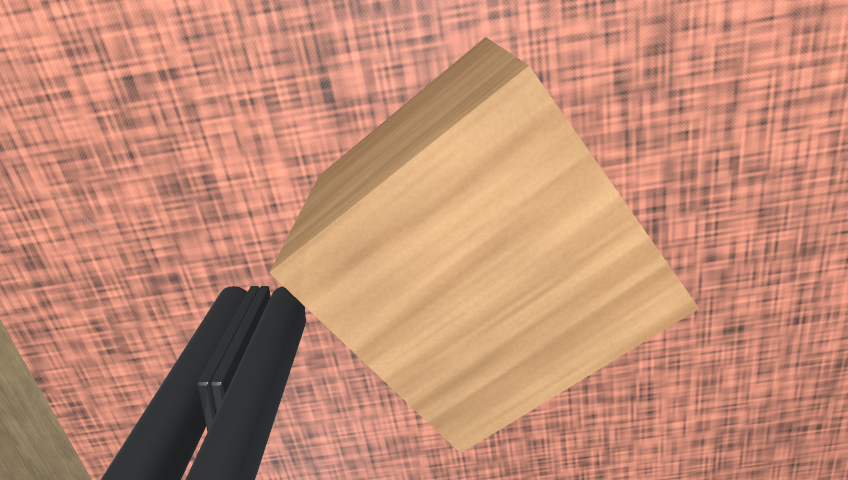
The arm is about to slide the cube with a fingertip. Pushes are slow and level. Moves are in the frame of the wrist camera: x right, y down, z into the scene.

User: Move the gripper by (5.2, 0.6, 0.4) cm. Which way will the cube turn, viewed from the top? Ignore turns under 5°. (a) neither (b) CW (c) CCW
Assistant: c

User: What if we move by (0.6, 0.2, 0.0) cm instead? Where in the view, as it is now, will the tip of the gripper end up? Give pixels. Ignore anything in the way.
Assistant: (285, 318)

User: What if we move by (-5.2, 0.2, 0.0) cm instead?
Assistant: (63, 317)

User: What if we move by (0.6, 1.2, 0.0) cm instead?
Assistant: (285, 354)
